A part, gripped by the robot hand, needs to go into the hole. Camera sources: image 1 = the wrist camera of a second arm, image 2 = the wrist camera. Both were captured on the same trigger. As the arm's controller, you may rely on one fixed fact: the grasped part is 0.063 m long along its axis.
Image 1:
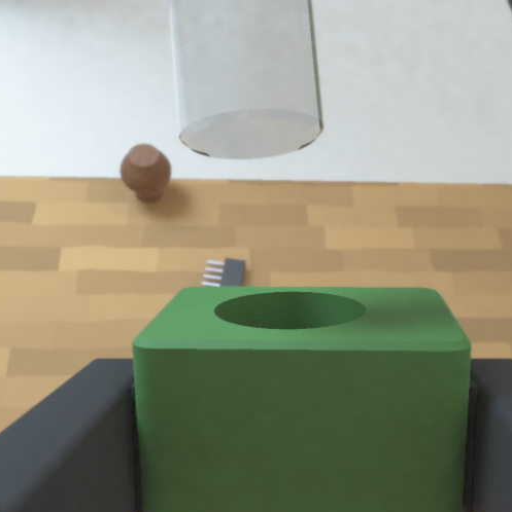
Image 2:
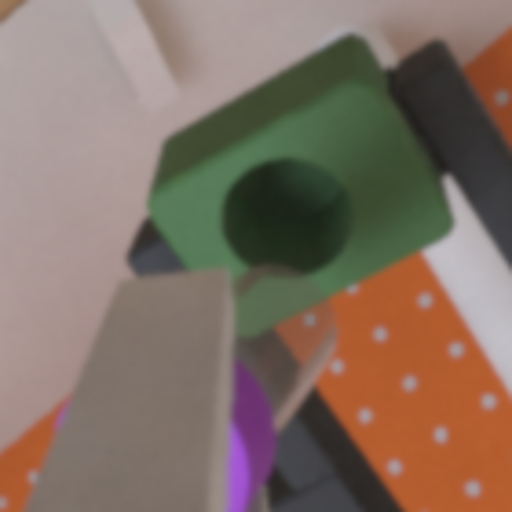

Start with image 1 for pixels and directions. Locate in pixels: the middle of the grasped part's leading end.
(252, 140)
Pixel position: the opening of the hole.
(290, 308)
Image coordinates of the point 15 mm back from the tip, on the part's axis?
(244, 44)
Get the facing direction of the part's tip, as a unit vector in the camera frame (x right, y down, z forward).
[0.09, 0.99, -0.08]
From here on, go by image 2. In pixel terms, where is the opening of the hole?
(286, 219)
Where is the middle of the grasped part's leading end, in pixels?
(276, 324)
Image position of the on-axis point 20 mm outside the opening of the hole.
(286, 267)
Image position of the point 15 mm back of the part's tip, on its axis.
(252, 351)
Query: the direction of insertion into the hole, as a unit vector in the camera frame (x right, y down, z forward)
[0.05, -0.42, 0.91]
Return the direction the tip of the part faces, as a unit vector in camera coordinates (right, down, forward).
[0.30, -0.20, 0.93]
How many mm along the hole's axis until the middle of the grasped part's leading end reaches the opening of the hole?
27.5 mm
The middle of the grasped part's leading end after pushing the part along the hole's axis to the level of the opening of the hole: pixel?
(278, 253)
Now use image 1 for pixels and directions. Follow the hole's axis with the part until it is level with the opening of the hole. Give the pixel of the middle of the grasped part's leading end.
(256, 316)
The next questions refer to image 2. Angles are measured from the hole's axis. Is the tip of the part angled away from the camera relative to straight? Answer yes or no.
yes
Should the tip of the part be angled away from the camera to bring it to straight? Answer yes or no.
no
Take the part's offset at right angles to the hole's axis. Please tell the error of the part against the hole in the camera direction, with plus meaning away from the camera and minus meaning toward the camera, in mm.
+7.3 mm
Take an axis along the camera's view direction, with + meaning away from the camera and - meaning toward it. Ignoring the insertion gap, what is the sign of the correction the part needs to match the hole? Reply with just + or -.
-
